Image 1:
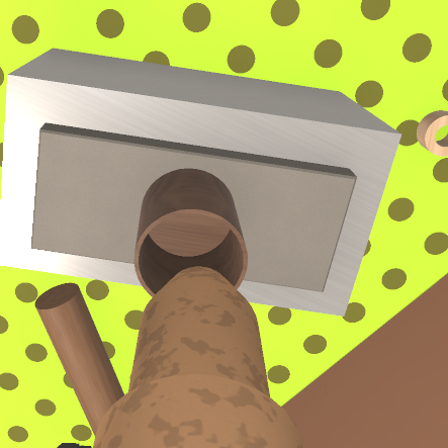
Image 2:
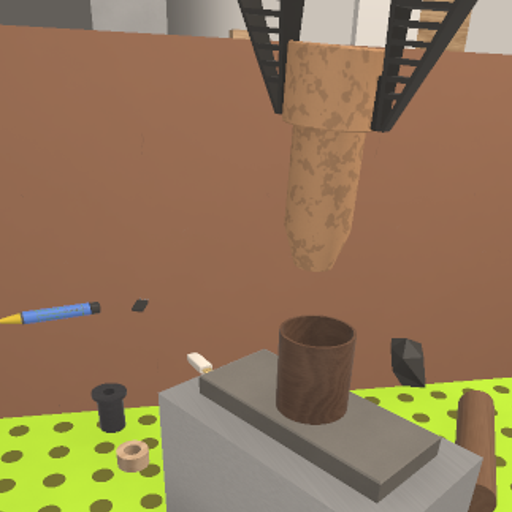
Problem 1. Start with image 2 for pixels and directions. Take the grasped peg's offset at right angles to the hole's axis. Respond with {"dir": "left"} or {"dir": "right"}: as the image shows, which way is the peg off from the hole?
{"dir": "left"}

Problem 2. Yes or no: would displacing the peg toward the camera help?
No

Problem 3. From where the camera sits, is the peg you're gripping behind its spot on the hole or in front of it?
In front

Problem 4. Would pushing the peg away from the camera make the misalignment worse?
No

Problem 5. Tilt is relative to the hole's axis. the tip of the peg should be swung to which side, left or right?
right

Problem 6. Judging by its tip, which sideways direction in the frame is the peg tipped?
Left

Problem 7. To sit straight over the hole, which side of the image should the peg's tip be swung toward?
Right
